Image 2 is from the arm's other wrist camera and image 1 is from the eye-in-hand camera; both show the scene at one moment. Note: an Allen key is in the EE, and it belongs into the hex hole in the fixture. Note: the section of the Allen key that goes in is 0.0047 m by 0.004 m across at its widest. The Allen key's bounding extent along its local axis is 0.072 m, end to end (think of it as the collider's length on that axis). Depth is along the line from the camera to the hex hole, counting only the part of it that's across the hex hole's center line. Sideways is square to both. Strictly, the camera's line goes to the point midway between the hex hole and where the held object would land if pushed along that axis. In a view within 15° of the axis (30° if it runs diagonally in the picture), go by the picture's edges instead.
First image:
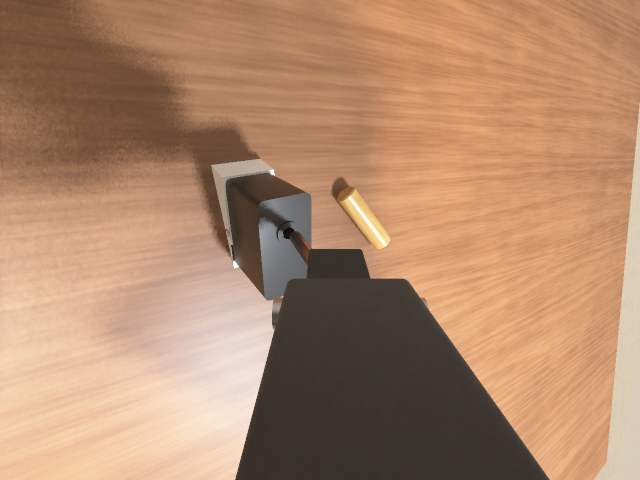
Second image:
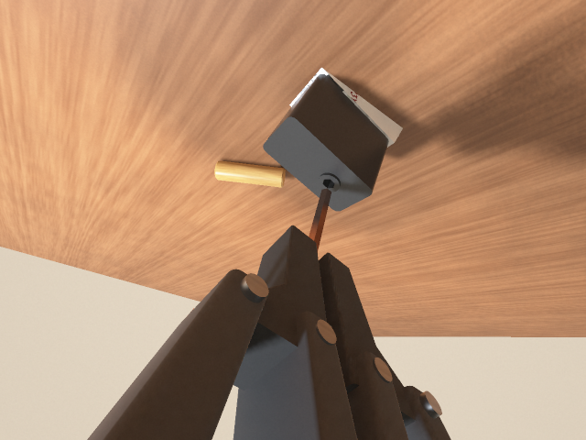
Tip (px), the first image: (294, 235)
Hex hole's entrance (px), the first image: (288, 233)
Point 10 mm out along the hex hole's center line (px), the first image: (301, 243)
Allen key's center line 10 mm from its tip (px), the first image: (302, 247)
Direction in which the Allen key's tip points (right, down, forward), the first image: [-0.35, -0.41, 0.84]
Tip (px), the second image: (326, 192)
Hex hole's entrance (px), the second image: (328, 183)
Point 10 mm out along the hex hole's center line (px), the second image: (320, 200)
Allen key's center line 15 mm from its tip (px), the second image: (319, 216)
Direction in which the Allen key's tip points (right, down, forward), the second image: [0.23, -0.65, 0.72]
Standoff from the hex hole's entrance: 0.45 cm
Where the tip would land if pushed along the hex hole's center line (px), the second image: (329, 185)
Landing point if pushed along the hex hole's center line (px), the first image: (288, 231)
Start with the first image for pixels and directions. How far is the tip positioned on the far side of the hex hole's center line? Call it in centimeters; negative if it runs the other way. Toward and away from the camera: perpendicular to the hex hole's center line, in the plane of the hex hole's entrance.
-0.04
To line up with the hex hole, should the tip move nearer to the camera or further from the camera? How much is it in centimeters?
0.04 cm further
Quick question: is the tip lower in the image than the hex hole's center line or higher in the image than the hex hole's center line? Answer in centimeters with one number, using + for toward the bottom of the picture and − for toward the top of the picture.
-0.06
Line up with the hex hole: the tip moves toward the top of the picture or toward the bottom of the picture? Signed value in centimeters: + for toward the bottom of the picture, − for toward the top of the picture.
0.06
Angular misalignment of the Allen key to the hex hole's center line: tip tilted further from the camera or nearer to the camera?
Further
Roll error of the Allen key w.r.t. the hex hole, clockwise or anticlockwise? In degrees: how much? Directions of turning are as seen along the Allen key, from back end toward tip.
0.0°
